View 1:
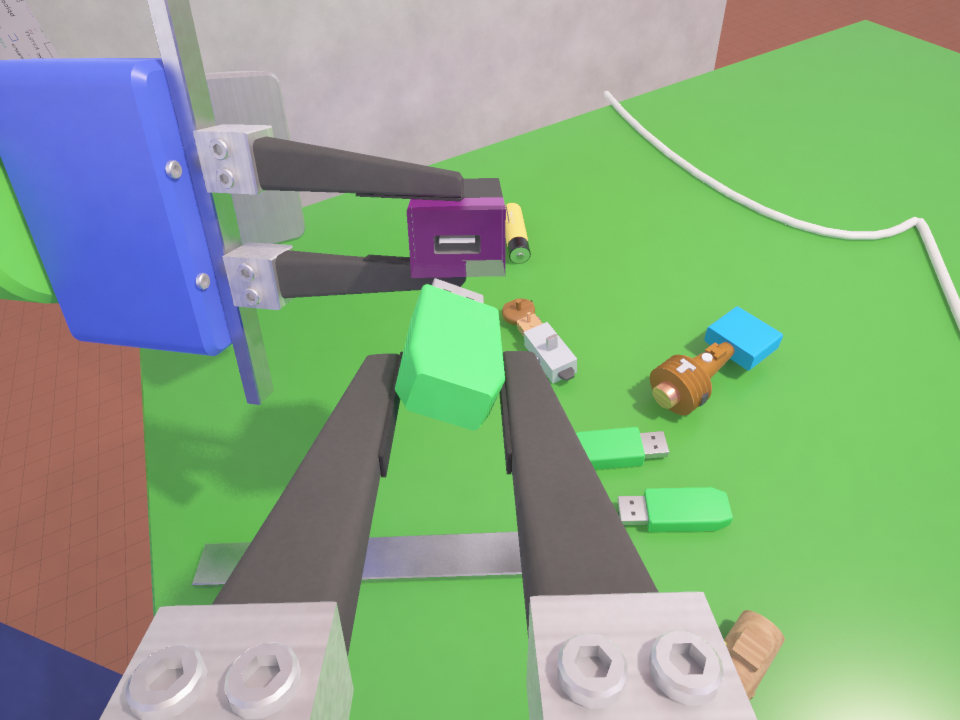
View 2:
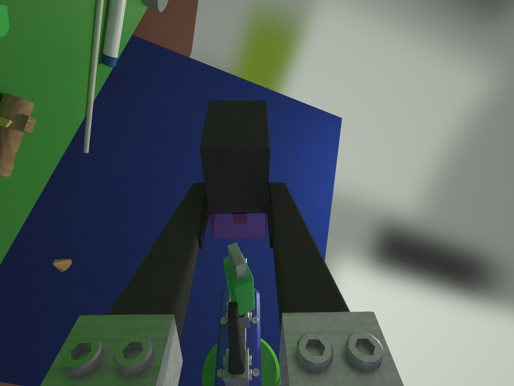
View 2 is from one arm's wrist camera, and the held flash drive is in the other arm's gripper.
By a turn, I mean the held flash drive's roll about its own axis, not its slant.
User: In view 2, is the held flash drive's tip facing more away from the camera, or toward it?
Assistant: Toward
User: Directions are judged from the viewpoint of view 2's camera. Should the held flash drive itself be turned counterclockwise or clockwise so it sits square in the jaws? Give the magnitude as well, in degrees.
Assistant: 21° clockwise
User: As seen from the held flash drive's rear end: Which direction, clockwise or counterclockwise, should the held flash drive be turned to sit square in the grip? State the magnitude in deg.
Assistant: 21° counterclockwise
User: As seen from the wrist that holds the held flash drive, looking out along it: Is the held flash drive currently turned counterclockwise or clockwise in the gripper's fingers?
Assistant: Clockwise
